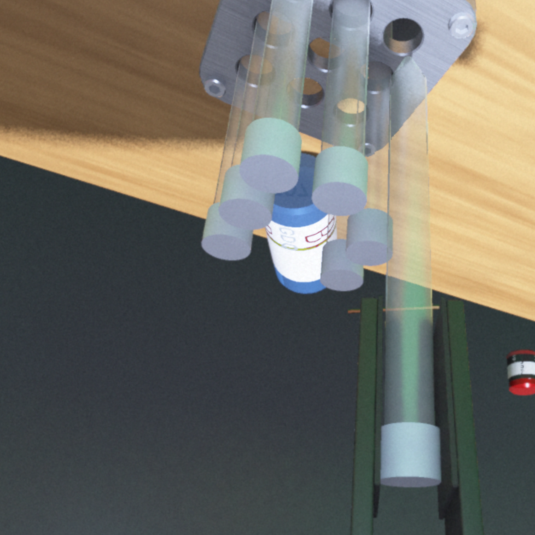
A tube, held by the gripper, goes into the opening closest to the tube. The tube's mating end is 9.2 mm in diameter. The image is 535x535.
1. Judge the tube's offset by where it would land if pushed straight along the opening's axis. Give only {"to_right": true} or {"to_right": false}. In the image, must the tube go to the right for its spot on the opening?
{"to_right": false}
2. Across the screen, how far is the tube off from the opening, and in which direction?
1.3 mm to the right
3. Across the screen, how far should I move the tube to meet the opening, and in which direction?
1.3 mm to the left
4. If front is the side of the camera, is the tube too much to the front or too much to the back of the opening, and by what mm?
Too much to the back, 1.1 mm.
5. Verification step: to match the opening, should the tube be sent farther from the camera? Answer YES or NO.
NO
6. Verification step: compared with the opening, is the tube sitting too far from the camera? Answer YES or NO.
YES
